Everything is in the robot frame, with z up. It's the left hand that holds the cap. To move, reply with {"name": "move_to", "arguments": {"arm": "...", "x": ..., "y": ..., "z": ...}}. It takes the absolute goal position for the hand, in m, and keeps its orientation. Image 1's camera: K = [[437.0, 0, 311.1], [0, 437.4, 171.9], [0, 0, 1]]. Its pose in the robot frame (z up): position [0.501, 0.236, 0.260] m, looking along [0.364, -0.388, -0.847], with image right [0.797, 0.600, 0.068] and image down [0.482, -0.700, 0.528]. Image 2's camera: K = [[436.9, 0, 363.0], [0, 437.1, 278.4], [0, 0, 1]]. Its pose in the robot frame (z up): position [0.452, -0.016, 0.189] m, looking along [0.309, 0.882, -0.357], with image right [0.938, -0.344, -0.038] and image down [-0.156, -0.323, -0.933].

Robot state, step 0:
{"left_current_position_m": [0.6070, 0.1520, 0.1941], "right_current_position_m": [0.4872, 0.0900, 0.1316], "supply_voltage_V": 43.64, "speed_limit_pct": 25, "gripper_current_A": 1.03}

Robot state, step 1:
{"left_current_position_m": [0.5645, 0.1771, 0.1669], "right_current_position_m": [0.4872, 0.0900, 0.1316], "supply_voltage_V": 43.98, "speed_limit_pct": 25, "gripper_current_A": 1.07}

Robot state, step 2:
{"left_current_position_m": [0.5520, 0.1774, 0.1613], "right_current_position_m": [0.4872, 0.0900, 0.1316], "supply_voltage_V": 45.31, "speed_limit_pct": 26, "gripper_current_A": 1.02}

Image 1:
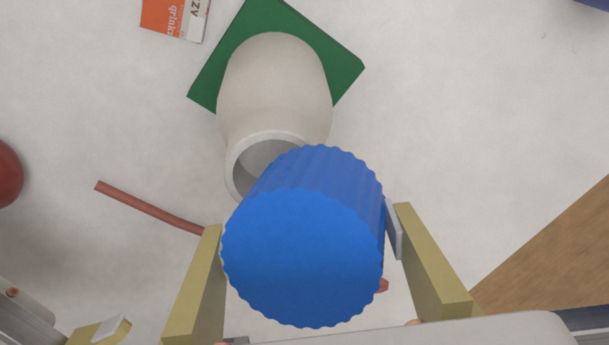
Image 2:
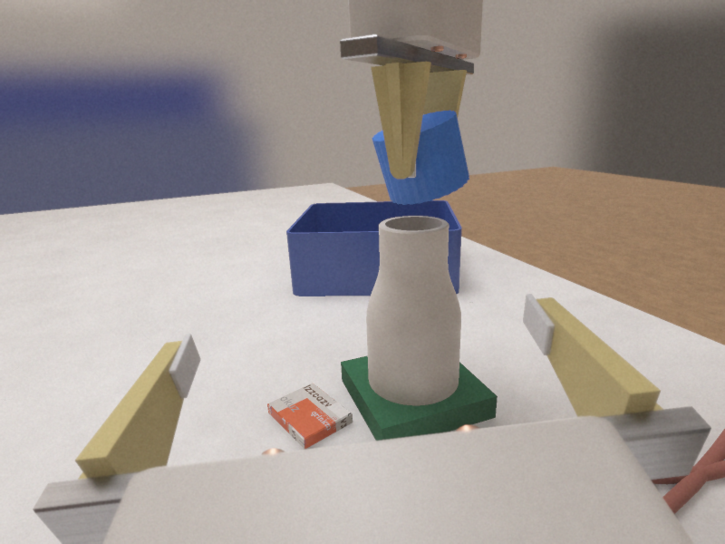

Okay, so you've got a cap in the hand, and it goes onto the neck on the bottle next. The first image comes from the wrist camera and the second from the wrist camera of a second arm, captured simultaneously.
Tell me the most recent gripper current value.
1.02 A
